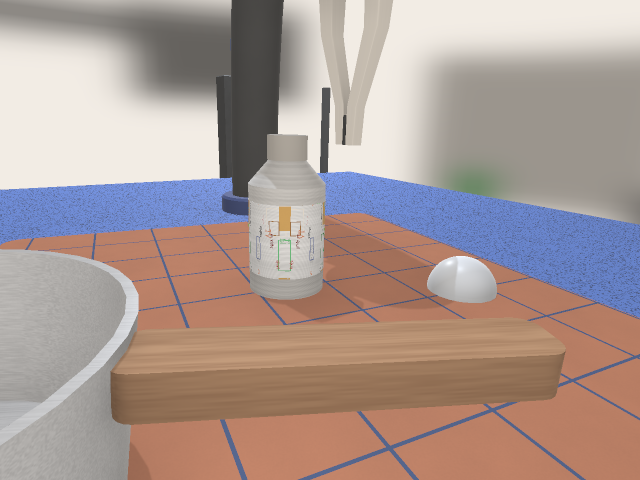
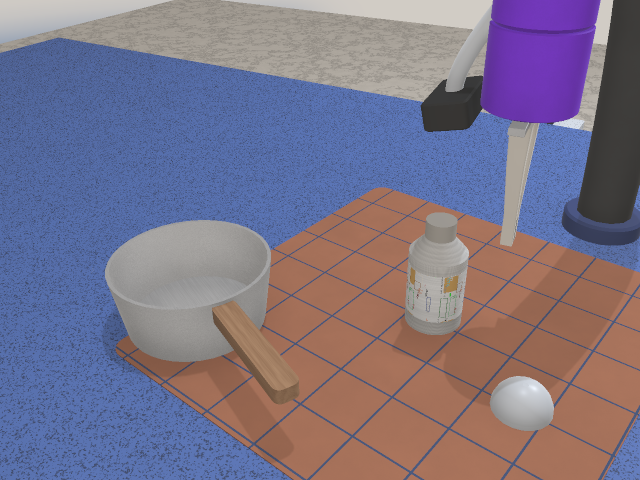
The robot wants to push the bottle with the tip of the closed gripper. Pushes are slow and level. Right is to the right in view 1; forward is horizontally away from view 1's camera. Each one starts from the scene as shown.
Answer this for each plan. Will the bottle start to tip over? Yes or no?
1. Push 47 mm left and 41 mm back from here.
Yes
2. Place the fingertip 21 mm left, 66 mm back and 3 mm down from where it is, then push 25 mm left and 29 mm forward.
Yes
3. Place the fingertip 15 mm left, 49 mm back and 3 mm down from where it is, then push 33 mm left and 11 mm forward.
Yes
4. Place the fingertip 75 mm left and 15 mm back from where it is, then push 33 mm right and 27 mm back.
Yes
